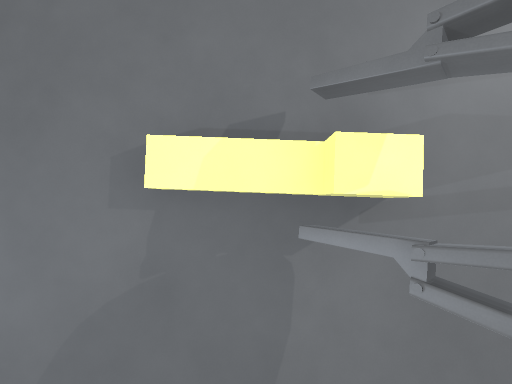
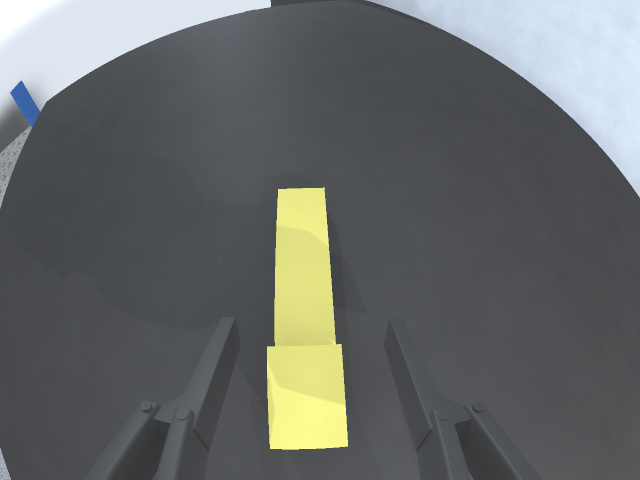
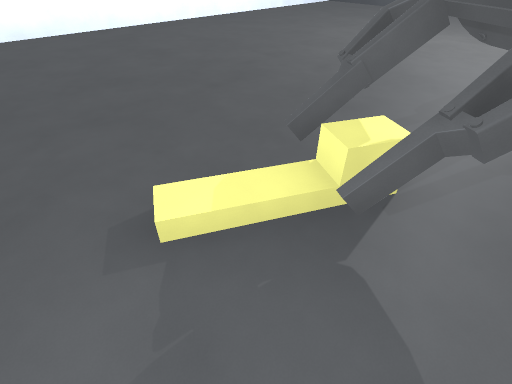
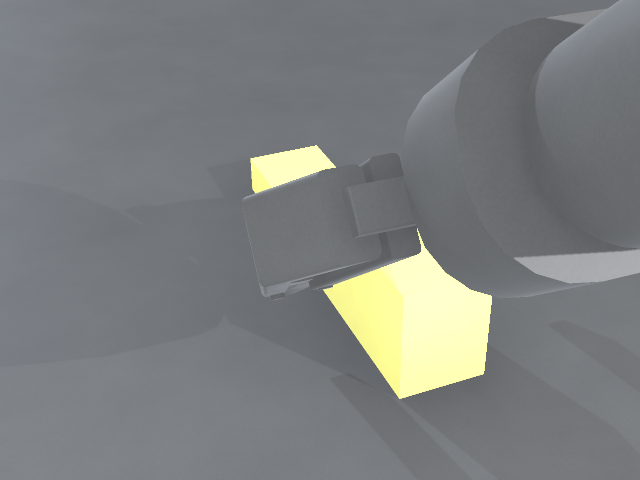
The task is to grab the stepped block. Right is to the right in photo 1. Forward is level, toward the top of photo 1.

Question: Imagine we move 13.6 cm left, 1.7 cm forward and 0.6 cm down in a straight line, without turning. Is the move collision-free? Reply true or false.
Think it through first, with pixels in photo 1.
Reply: Path of the gripper's tip: (313, 159) to (89, 133)
Height above the table: 2.3 cm to 1.8 cm
Nothing is in the way.
Answer: true
